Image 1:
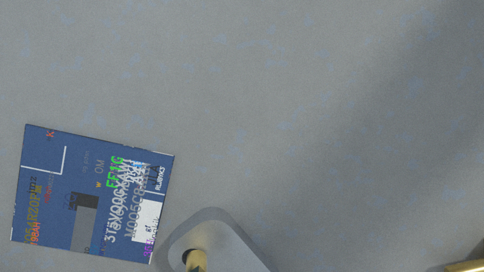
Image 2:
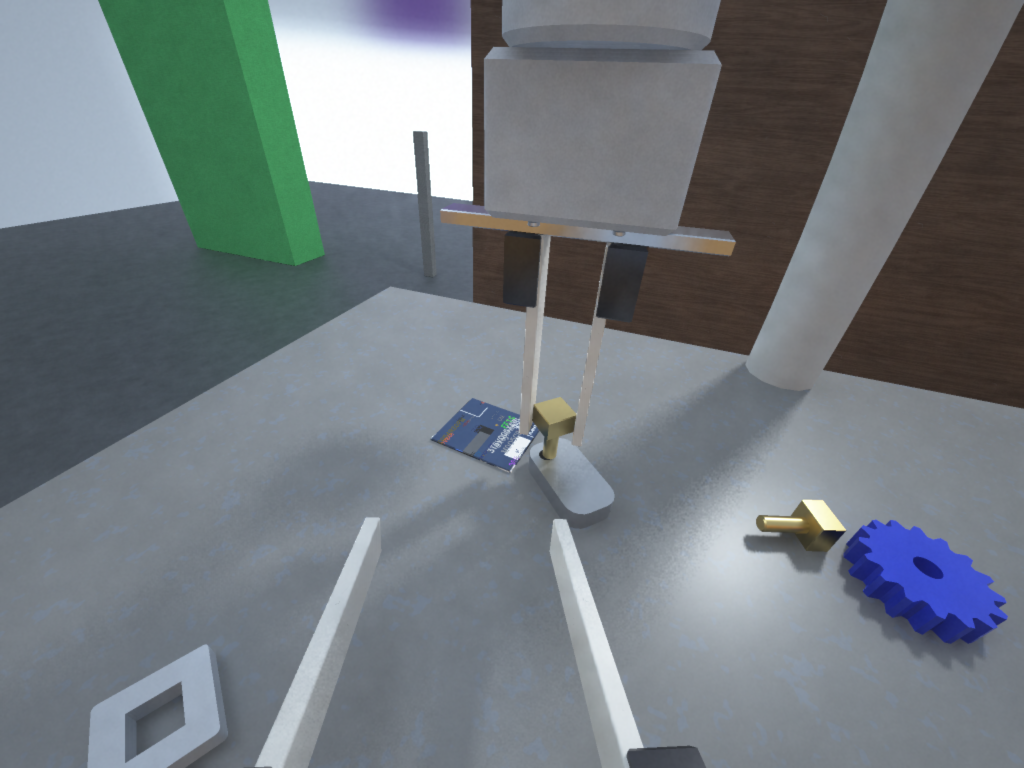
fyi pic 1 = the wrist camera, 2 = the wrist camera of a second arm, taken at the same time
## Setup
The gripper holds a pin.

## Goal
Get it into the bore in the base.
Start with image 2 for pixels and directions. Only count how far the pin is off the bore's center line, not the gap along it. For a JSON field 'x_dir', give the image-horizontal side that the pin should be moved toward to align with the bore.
left

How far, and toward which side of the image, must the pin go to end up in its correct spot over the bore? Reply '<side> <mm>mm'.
left 1.9mm

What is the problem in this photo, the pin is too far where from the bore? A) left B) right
B
